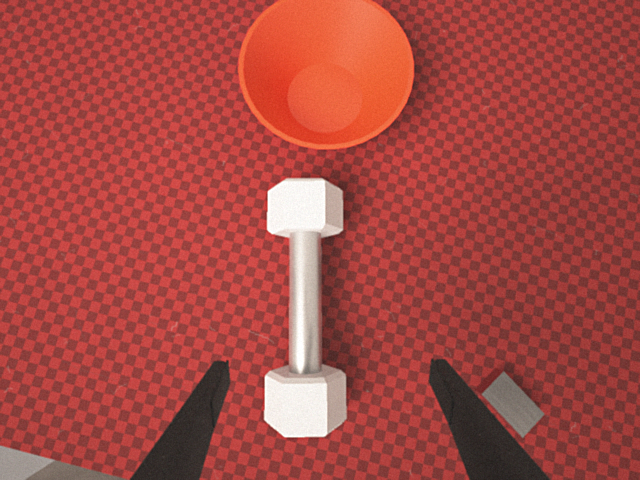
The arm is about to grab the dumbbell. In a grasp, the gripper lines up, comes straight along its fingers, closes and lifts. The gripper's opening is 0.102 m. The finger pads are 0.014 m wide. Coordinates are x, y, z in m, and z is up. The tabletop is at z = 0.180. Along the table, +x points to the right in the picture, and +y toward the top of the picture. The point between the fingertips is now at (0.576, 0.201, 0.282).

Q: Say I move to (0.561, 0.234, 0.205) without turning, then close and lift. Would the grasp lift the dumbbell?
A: Yes.

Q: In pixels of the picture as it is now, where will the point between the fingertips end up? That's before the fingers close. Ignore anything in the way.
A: (306, 300)

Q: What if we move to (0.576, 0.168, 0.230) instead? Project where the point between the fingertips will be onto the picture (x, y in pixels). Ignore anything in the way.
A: (327, 405)

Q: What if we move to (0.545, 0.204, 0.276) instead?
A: (270, 361)
